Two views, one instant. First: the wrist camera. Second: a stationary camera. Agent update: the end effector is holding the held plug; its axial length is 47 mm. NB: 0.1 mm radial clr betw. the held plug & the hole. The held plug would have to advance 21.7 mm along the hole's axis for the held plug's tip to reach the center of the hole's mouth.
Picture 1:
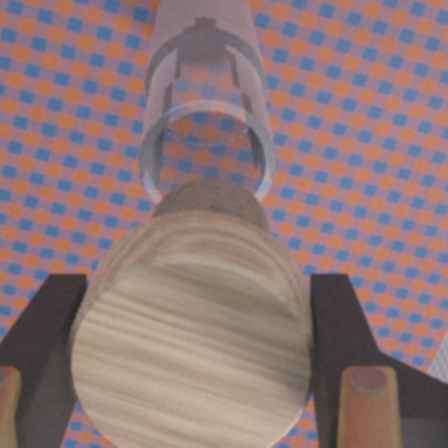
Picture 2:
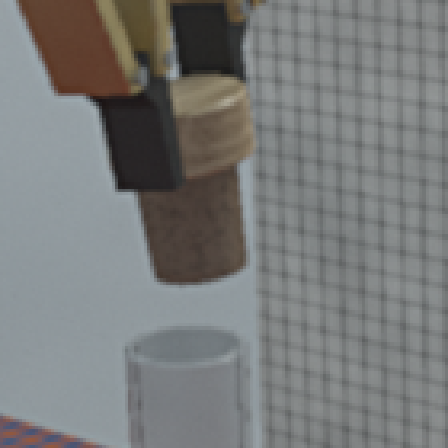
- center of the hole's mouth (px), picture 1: (208, 165)
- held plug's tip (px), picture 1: (209, 233)
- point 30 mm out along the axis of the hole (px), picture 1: (209, 232)
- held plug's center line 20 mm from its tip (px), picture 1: (203, 281)
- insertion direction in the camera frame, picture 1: [-0.07, -0.38, 0.92]
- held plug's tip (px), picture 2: (201, 267)
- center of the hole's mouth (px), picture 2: (186, 344)
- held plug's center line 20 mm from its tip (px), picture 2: (189, 194)
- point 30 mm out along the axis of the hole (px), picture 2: (181, 235)
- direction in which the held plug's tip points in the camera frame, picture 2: [0.12, 0.94, 0.32]
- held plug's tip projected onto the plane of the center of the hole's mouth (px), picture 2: (204, 346)
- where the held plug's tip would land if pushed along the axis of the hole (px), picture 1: (208, 184)
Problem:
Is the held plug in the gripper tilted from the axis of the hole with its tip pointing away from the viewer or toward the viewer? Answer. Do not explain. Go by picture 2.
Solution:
away
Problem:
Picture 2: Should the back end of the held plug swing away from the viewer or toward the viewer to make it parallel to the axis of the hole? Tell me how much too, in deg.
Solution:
2° away
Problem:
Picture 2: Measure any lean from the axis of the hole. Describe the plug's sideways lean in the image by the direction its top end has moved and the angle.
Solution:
Left, 6°
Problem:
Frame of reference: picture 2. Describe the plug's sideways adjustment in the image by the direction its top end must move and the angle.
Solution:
Right, 6°
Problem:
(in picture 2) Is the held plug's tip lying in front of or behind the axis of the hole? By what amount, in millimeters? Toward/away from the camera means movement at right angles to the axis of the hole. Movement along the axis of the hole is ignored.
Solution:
2.1 mm in front
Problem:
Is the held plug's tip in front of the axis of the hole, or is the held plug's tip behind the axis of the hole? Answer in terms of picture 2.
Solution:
in front
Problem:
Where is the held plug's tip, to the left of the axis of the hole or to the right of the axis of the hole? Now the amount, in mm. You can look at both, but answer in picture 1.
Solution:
0.0 mm
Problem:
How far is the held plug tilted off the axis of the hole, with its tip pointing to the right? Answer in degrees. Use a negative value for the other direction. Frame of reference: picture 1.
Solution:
+4
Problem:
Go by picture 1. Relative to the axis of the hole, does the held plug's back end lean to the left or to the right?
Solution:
left
